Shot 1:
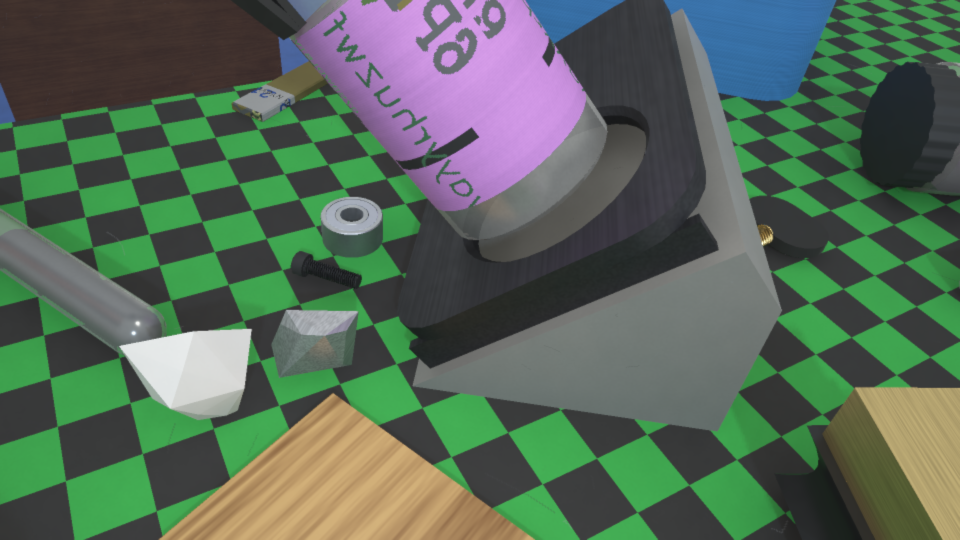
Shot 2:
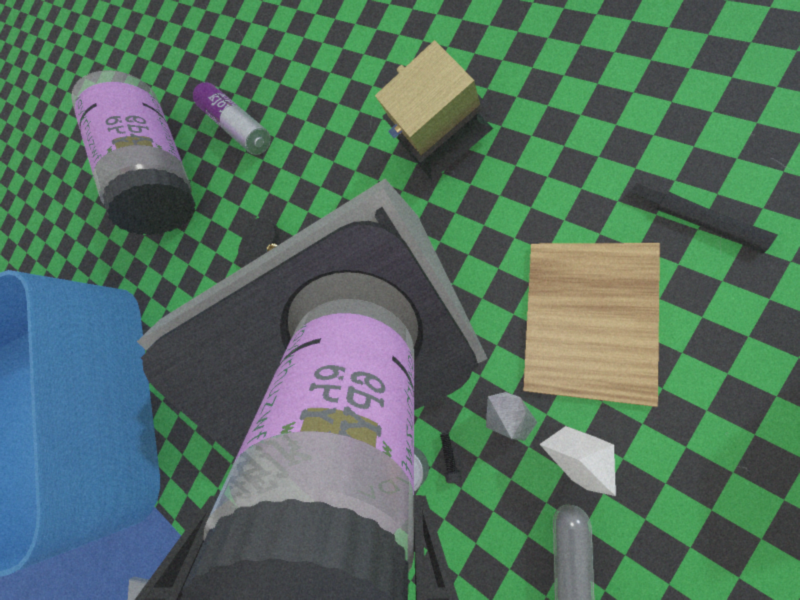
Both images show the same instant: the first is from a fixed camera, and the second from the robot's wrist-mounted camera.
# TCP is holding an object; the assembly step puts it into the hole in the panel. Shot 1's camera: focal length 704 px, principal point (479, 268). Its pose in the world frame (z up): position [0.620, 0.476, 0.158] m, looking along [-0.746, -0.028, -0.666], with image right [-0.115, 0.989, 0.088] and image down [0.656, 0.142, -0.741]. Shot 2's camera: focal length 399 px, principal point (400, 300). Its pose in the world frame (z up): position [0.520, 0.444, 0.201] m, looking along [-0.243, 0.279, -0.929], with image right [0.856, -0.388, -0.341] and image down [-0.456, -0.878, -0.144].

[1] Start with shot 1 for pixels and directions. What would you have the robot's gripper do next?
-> Swing the object's rear end 2° to the near side, pivoting on its leading end. Shift the object 4.0 mm right and 4.0 mm to the near side. Then guide it straight in.

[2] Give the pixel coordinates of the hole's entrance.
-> (549, 180)

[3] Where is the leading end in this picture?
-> (530, 179)

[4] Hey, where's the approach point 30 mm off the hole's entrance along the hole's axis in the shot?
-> (487, 98)

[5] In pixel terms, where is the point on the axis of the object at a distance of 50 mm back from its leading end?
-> (421, 35)

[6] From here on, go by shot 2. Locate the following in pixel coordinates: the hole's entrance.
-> (351, 335)

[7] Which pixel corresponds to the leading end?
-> (354, 348)

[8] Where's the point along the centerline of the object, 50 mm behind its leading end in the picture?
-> (333, 441)

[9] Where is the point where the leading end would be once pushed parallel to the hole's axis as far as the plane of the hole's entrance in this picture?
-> (354, 346)

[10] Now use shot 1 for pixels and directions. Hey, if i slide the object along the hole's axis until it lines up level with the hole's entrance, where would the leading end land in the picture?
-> (534, 184)

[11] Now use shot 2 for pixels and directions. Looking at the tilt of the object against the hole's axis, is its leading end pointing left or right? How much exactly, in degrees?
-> right, 1°
